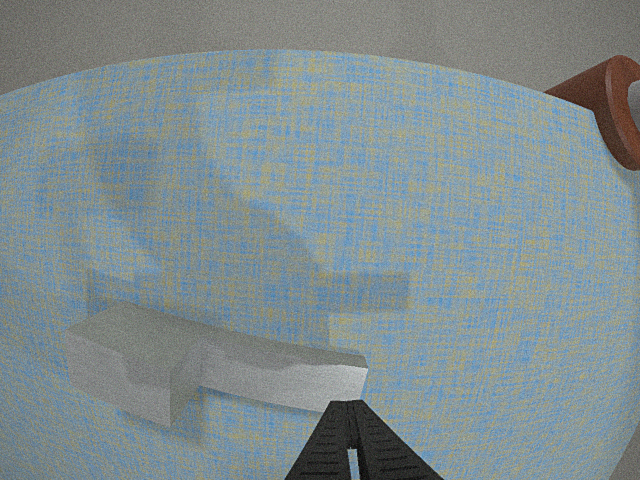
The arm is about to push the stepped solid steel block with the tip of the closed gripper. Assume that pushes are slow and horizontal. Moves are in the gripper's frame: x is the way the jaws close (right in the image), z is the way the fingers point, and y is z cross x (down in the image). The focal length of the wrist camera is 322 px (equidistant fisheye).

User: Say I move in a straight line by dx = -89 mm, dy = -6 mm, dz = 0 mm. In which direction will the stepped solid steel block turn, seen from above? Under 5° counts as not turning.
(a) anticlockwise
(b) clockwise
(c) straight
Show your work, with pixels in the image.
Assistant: The push goes from (346, 405) to (154, 383).
In the image, it goes mostly left.
The center of mass is at (181, 362). Projected to the push's height, it's at (162, 382).
The push's line passes through the center of mass.
Pushing left, through the center of mass, slides it with almost no turn.
Answer: c
